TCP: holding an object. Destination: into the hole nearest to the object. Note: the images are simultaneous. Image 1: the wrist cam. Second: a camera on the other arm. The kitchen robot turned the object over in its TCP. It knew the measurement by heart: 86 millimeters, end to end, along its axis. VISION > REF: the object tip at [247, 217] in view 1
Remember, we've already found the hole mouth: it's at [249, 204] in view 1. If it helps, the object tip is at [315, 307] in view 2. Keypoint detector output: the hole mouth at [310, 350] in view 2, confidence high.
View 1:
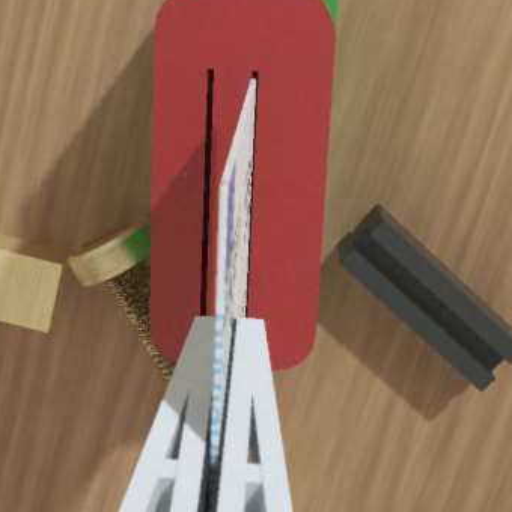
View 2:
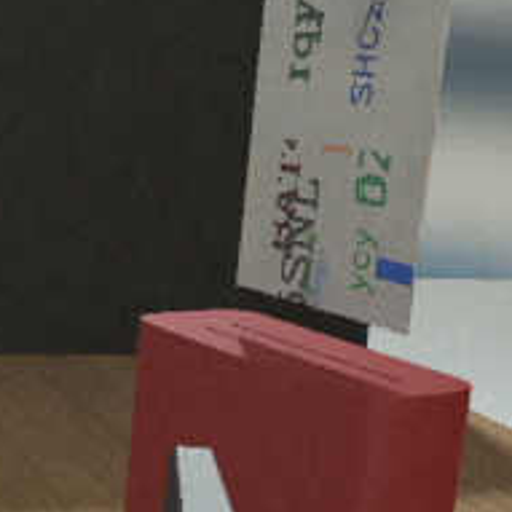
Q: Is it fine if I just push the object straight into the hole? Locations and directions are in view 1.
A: Yes. It's lined up and straight, so push it straight in.
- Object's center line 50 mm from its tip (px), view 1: [233, 307]
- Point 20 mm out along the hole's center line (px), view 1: [245, 231]
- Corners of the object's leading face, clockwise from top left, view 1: [250, 86], [255, 86], [244, 338], [239, 338]
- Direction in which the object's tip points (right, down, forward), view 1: [0.02, -0.29, 0.96]
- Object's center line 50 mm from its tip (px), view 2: [341, 75]
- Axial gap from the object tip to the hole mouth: 10 mm
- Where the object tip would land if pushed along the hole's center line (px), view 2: [310, 350]
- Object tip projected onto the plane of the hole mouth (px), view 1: [249, 204]
